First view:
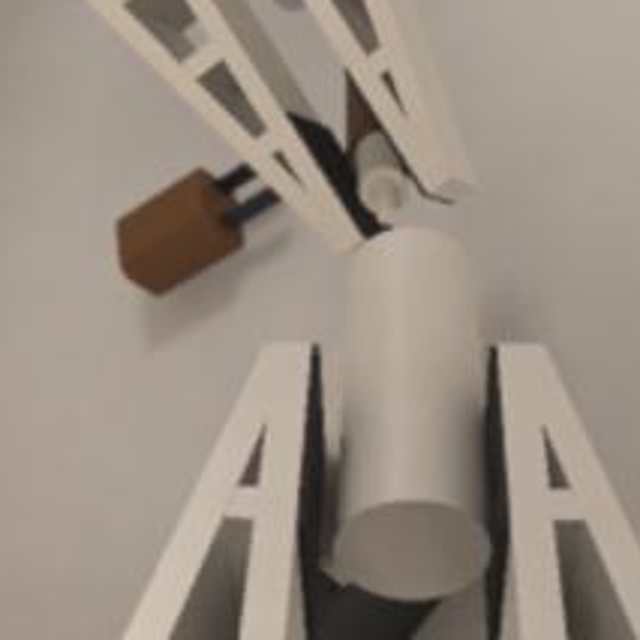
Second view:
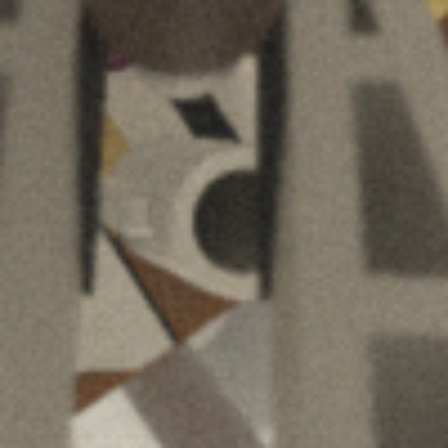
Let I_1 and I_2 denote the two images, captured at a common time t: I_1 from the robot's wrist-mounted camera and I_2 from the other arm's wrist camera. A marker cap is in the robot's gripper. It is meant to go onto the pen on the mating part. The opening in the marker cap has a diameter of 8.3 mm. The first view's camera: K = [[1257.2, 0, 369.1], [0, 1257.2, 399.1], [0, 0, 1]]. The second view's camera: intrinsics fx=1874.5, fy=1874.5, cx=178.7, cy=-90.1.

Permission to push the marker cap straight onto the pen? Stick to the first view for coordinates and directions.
Not yet. Tilt the marker cap's back end 4° right and 14° to the near side, pivoting on its leading end. Shift the marker cap 2.1 mm left and 6.6 mm to the far side. Then guide it straight on.
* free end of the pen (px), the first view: (386, 216)
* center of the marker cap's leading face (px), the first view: (412, 276)
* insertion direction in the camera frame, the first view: [-0.02, -0.49, 0.87]
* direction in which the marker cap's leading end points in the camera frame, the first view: [0.02, -0.69, 0.72]
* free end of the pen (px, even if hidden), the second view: (181, 75)
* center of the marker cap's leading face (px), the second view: (243, 221)
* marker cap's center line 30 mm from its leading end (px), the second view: (175, 200)
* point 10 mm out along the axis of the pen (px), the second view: (180, 105)
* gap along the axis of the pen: 33.8 mm
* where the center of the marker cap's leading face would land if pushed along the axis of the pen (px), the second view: (264, 151)
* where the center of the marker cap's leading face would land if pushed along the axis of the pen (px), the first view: (398, 162)
